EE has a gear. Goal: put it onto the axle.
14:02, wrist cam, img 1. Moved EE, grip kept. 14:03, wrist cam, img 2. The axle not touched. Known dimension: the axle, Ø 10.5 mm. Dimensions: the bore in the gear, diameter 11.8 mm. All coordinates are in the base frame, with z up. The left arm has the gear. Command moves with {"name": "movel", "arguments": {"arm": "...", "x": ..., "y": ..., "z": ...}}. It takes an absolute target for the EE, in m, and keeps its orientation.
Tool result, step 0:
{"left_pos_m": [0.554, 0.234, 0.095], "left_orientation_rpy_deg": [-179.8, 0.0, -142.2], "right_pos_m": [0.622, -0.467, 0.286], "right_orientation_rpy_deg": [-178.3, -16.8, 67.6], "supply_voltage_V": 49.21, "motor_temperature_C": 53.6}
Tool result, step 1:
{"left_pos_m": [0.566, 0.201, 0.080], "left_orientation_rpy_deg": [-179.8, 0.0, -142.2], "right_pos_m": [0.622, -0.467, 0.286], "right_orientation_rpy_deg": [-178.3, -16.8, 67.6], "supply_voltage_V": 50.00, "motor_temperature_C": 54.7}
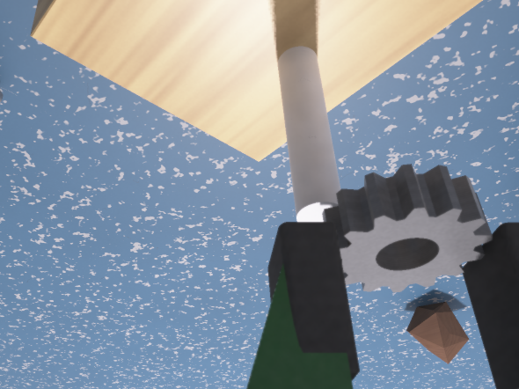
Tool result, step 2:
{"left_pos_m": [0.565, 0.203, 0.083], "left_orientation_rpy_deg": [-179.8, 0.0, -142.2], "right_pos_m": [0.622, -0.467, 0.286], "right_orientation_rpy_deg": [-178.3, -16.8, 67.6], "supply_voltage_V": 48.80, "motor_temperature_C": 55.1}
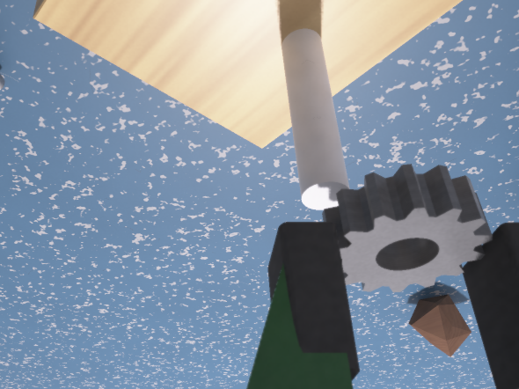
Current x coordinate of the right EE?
0.622 m

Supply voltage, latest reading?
48.80 V
